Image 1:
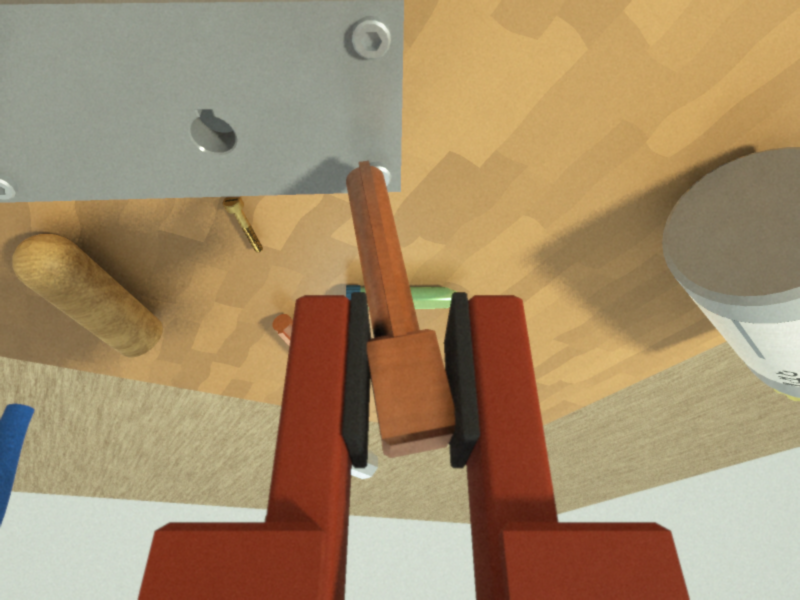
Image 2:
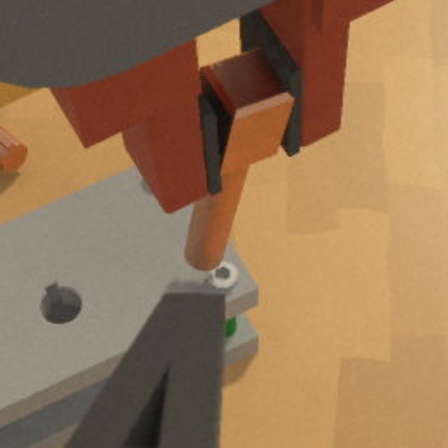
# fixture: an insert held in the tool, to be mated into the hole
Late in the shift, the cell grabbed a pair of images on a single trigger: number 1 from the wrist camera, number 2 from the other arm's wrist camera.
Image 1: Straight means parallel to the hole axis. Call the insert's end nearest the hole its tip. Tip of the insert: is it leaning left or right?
Left.
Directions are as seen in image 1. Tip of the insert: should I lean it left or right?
Right.
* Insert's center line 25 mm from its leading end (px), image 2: (221, 185)
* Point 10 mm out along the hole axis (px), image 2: (52, 279)
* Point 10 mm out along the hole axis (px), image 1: (203, 168)
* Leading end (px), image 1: (365, 179)
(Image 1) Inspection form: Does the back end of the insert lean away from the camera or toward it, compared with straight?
The back end leans 4° away from the camera.
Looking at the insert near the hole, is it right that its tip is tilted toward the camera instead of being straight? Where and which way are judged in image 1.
Yes
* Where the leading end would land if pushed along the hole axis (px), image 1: (364, 160)
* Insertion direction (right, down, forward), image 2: [0.03, 0.45, 0.89]
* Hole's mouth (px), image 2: (60, 305)
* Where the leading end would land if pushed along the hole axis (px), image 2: (204, 270)
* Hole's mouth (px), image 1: (212, 135)
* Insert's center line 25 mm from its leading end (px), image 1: (386, 281)
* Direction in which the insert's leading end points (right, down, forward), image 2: [-0.15, 0.41, 0.90]
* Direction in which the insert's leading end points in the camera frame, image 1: [-0.19, -0.86, 0.47]
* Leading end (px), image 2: (203, 254)
